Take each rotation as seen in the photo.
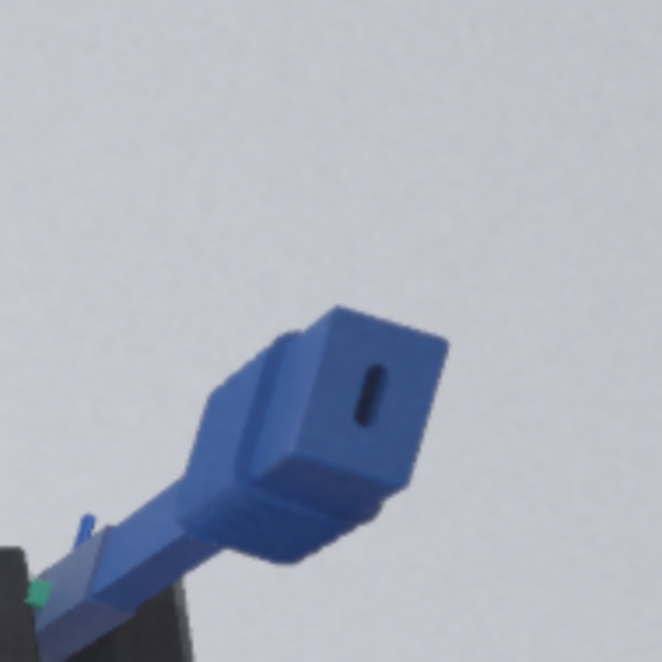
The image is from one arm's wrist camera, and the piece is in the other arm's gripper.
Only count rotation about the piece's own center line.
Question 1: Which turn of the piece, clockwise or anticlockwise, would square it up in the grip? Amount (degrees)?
Anticlockwise, 25.0 deg
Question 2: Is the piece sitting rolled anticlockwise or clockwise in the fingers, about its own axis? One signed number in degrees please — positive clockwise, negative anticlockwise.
+25.0
